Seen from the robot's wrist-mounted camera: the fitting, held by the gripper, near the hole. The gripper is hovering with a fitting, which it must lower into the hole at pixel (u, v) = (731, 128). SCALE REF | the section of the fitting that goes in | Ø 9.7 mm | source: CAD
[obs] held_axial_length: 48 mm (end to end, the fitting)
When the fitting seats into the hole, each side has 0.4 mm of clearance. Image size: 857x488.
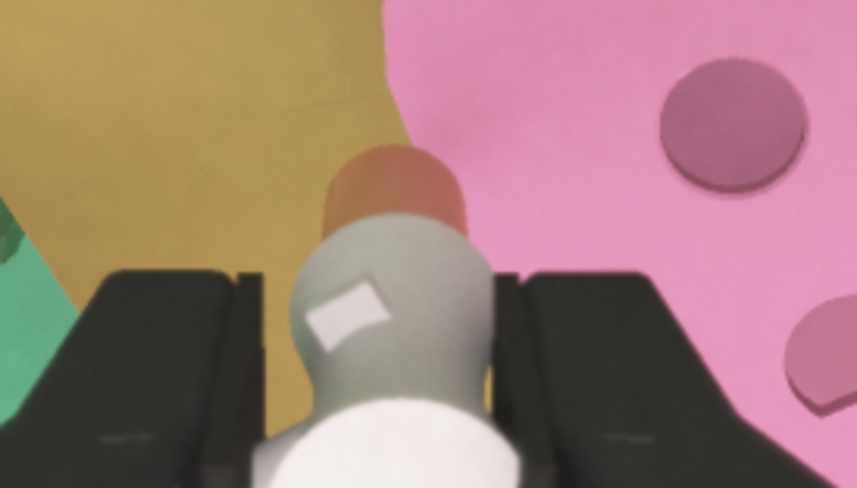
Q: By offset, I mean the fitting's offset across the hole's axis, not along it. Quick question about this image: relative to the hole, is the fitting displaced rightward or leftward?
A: It's displaced leftward.

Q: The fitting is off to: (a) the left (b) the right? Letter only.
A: a

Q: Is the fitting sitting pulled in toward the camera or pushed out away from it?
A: Pushed out away from the camera, 6.0 mm.

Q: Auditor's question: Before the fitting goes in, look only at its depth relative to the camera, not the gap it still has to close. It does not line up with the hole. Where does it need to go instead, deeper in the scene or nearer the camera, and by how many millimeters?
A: Nearer the camera, 6.0 mm

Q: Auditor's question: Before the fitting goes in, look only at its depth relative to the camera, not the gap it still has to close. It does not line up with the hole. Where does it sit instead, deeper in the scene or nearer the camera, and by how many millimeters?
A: Deeper in the scene, 6.0 mm

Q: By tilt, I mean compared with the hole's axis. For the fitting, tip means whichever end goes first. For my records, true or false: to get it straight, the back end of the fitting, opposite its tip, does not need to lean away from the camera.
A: False

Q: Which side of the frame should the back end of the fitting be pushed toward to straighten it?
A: Left

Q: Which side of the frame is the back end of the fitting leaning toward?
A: Right

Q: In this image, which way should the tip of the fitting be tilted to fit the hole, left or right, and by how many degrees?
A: Right, 8 degrees
